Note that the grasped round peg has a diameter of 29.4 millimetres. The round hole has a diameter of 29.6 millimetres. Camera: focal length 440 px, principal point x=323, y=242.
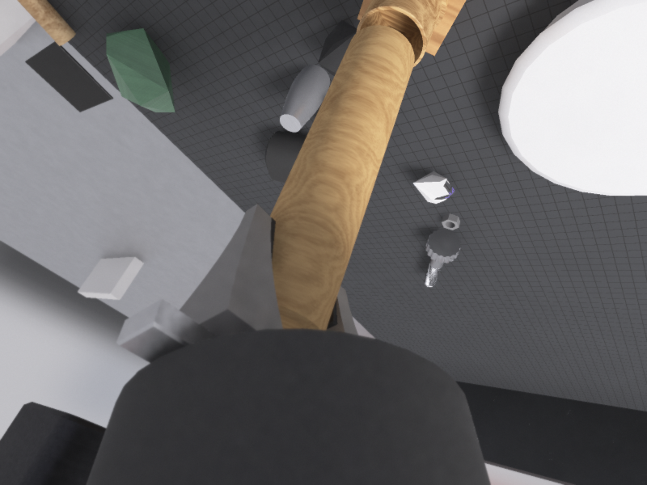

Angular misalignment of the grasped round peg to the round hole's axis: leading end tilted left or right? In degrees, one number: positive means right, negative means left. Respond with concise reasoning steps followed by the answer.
Leading end at x=381, y=54
50 mm back along its center line: x=349, y=135
If it were straight, that would be at x=344, y=133
The difference has a component of 5.5 px right
At about 2.62 px/mm, that's 5.5 / 2.62 = 2.1 mm
Its tail end leans asin(2.1 / 50) = 2° that way, so its leading end points left
Final answer: -2
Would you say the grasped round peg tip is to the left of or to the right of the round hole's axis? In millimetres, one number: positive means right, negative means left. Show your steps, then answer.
Leading end at x=381, y=54, round hole at x=390, y=42
Gap along the axis ≈ 11.1 mm
Pushed straight in, it lands at x=388, y=39
Its miss has a component of 2.2 px left
Scale that way ≈ 2.23 px/mm
Offset = 2.2 / 2.23 = 1.0 mm
Final answer: -1.0
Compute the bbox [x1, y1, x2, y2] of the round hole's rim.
[358, 9, 422, 70]
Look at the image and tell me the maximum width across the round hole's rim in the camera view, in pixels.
66 px
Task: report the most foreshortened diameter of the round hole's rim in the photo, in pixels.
58 px
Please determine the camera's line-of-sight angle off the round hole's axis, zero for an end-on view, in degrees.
36°
